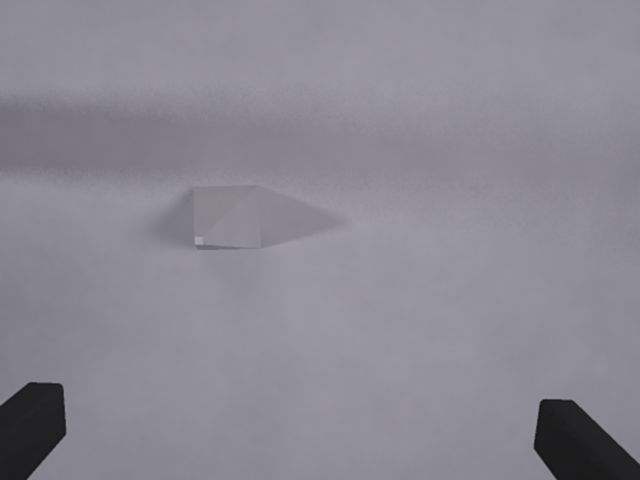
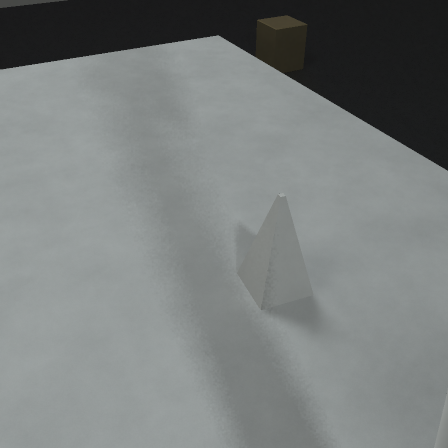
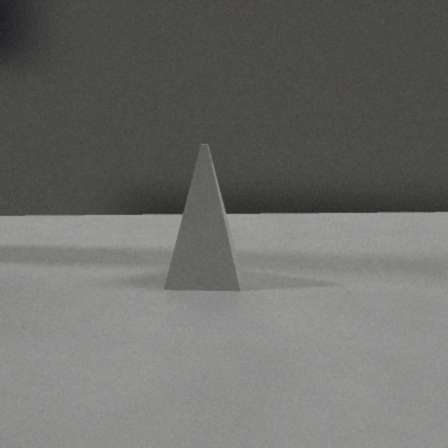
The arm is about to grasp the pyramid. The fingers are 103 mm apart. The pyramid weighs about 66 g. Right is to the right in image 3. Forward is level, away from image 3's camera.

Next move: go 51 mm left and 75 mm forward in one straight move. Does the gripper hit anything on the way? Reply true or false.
false
